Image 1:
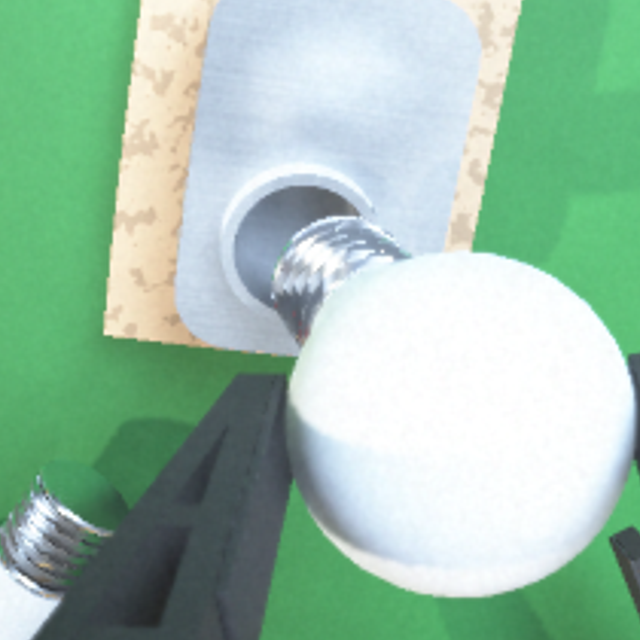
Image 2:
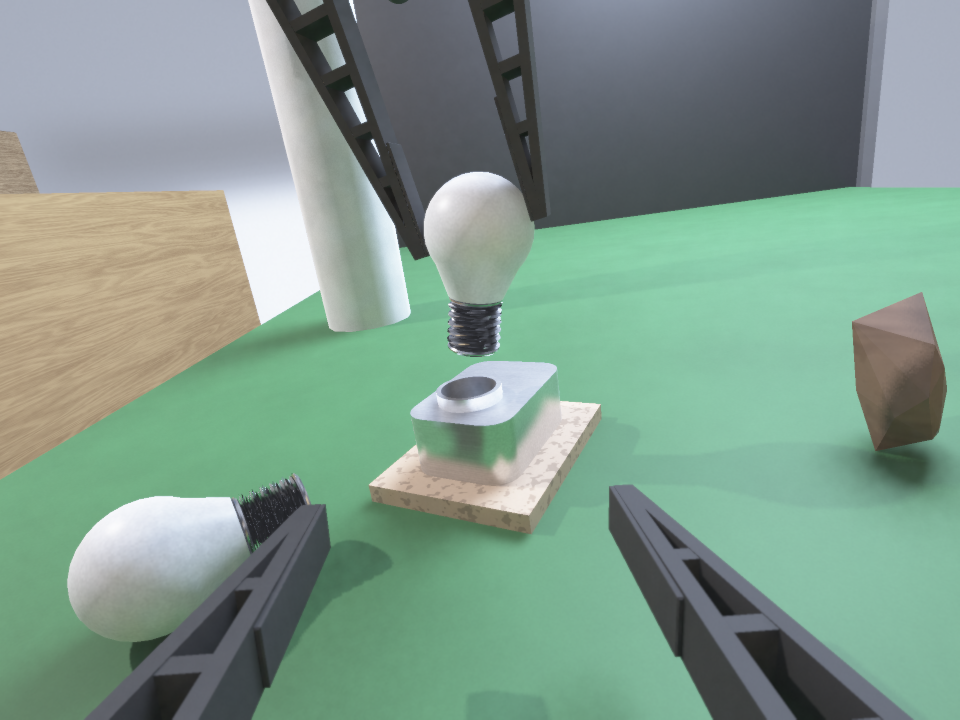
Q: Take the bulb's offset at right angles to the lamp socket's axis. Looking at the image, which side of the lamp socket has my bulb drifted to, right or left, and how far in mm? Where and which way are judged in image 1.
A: Right, 3.3 mm
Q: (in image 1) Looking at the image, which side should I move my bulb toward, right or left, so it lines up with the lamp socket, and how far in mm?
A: Left, 3.3 mm
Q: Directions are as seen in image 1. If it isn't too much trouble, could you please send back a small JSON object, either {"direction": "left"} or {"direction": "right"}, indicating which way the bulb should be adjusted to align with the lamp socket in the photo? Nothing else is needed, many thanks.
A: {"direction": "left"}
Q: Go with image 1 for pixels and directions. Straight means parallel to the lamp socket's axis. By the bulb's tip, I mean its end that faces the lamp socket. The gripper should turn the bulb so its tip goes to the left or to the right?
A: So the tip goes to the right.
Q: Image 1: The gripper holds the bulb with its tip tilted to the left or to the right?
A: The tip is tilted to the left.
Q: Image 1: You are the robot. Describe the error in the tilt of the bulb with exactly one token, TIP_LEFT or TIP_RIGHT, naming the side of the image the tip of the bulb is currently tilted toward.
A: TIP_LEFT
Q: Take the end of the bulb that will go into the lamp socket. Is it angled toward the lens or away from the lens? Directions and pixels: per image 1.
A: Toward the lens
